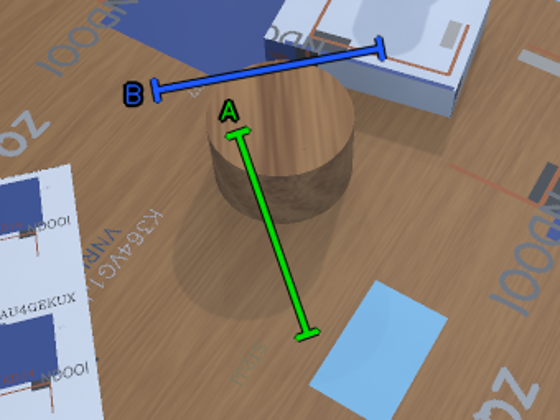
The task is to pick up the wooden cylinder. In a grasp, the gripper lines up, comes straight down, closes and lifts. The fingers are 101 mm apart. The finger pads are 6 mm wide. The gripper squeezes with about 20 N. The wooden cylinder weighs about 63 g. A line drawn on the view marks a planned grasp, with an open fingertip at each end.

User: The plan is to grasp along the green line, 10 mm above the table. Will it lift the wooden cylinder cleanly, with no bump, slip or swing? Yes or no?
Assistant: No
